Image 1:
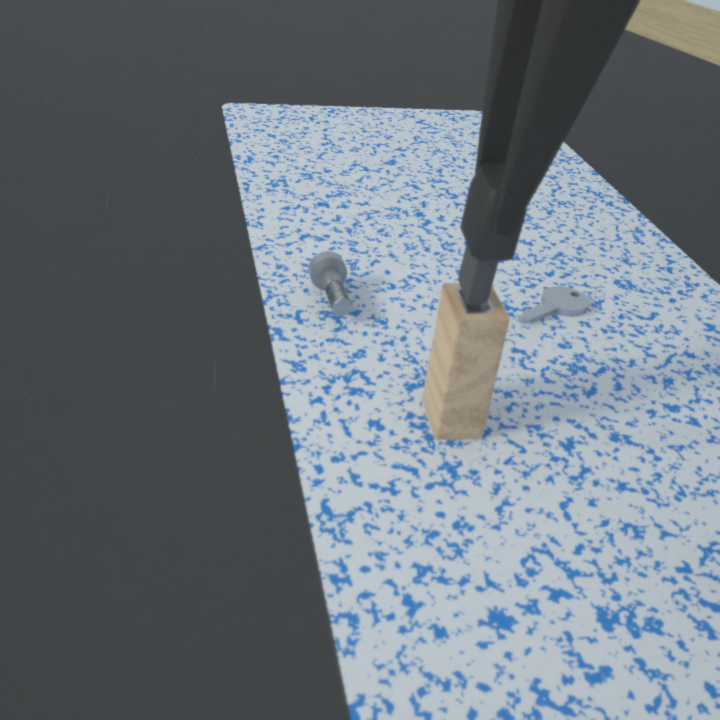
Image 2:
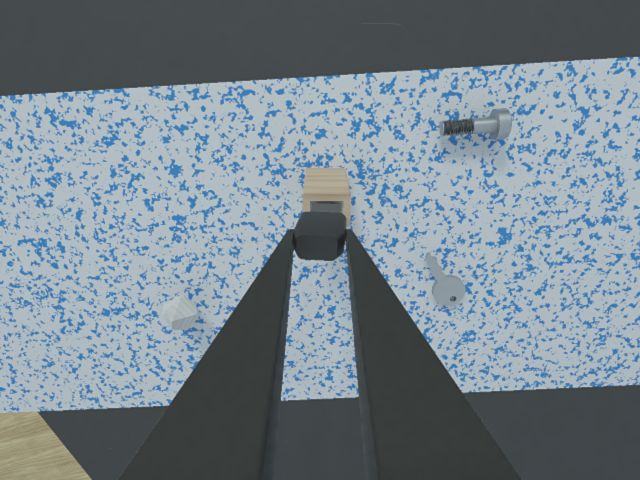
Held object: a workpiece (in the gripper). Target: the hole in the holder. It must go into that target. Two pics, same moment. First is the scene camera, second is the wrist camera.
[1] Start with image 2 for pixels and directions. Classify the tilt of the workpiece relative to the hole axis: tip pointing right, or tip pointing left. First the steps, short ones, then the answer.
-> Tip at (327, 210)
30 mm back along its center line: (319, 238)
If it were straight, that would be at (328, 238)
The difference has a component of 9.2 px left
At about 2.62 px/mm, that's 9.2 / 2.62 = 3.5 mm
Its tail end leans asin(3.5 / 30) = 7° that way, so its tip points right
Answer: right

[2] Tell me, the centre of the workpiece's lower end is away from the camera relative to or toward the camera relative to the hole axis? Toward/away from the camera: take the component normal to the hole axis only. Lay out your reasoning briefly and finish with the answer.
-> Image 2: tip at (327, 210), hole at (326, 211)
Image 1: tip at (473, 292), hole at (475, 301)
Let g be the gap along the axis, d the offset away from image 2's camera, and s the offset to the right in image 2
s ≈ 0.4 mm
In image 2 it looks 0.0 mm out along the axis: 0.34 g + 0.94 d = 0.0
In image 1 it looks 2.4 mm out along the axis: 0.87 g + 0.19 d + 0.45 s = 2.4
Solving: g = 2.8 mm, d = -1.0 mm
Answer: toward
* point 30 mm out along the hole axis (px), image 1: (493, 210)
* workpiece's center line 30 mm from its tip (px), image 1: (495, 206)
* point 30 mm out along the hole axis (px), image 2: (327, 237)
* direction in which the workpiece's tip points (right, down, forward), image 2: [0.12, -0.41, 0.91]
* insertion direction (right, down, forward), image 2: [0.00, -0.40, 0.91]
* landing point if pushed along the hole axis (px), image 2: (327, 208)
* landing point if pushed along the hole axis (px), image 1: (471, 300)
